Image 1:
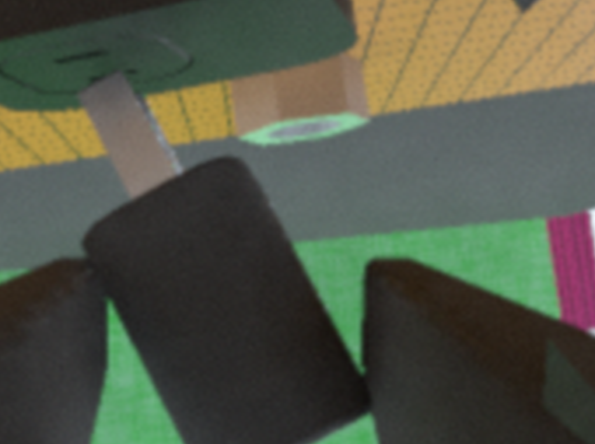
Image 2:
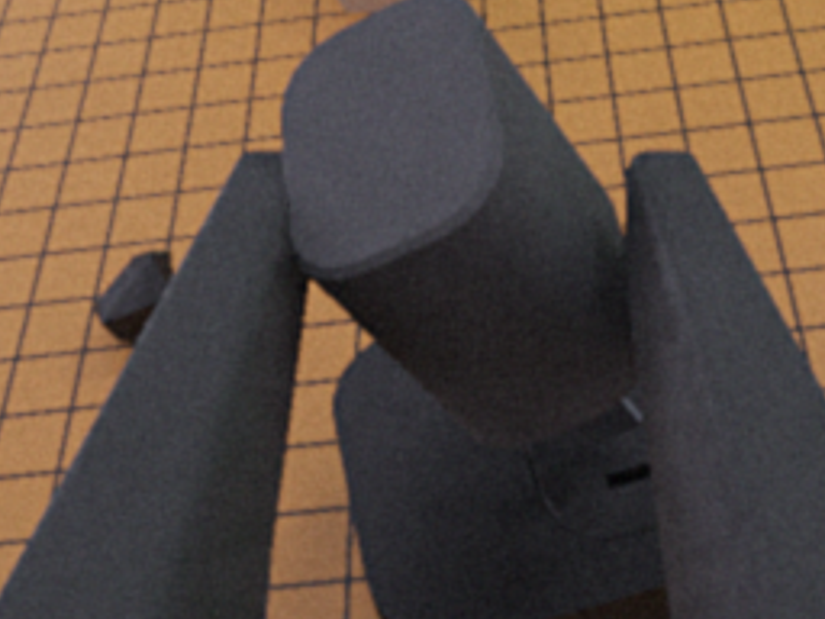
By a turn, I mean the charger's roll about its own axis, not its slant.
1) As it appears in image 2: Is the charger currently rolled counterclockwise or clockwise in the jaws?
counterclockwise
